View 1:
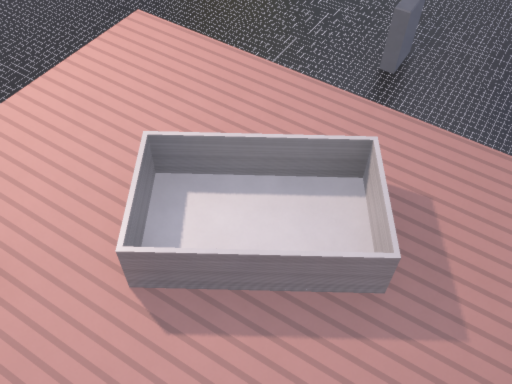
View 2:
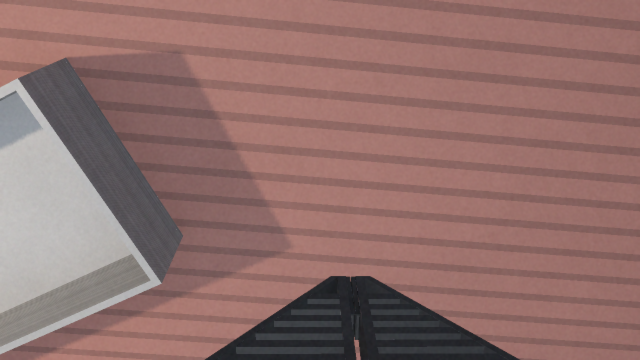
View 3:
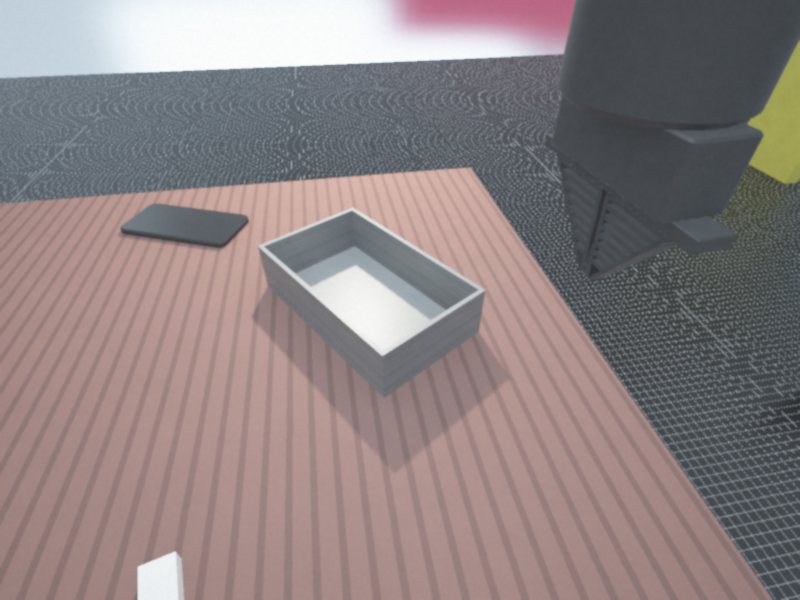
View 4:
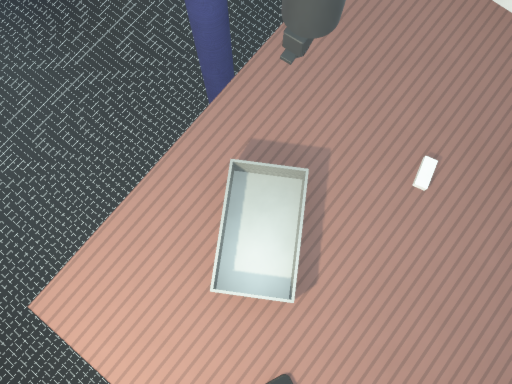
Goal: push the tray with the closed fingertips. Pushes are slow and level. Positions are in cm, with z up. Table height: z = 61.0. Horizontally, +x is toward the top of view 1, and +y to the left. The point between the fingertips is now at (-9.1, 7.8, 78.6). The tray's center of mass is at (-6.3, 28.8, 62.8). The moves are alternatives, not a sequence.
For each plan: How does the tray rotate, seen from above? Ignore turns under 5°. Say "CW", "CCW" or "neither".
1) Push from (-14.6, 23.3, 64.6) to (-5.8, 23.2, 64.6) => CCW
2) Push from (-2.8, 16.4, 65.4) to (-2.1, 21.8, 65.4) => CCW
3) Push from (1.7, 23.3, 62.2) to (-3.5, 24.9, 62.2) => CW
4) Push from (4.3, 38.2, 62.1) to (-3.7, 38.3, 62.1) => CCW
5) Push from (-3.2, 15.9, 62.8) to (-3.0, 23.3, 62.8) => CCW
